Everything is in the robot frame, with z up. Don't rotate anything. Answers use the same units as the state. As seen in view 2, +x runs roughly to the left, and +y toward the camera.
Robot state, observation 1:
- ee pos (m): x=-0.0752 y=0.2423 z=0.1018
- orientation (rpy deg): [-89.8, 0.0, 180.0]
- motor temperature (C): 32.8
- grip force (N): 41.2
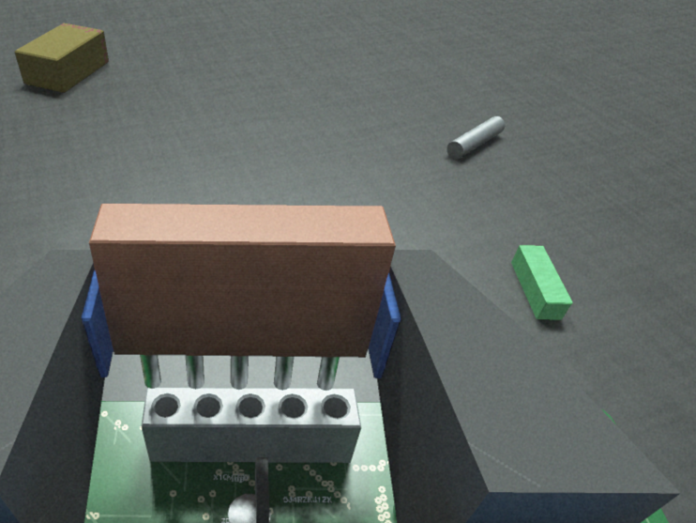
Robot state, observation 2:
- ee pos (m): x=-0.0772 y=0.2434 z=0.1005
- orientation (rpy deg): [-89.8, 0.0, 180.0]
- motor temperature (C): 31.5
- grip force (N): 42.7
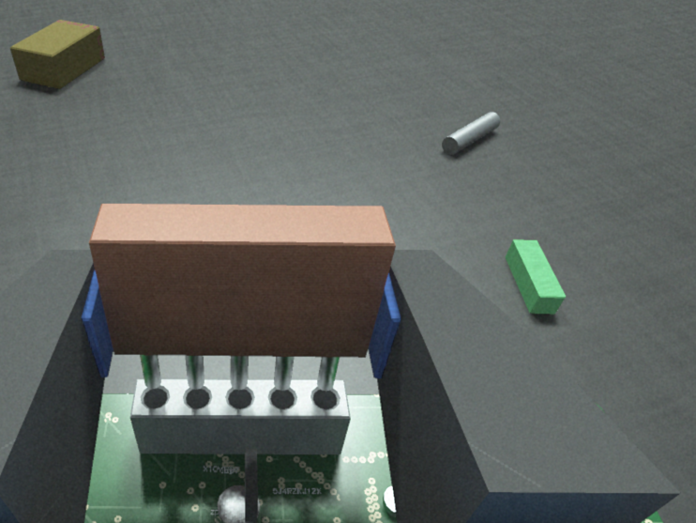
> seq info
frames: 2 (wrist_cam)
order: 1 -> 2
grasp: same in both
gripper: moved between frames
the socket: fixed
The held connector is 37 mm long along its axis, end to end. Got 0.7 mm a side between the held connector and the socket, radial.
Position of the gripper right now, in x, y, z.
x=-0.0772 y=0.2434 z=0.1005
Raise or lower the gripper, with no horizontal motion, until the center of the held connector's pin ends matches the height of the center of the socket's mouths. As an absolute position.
x=-0.0772 y=0.2434 z=0.0976
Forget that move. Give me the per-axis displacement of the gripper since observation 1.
x=-0.0020 y=0.0011 z=-0.0013
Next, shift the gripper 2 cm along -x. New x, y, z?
x=-0.0972 y=0.2434 z=0.1005
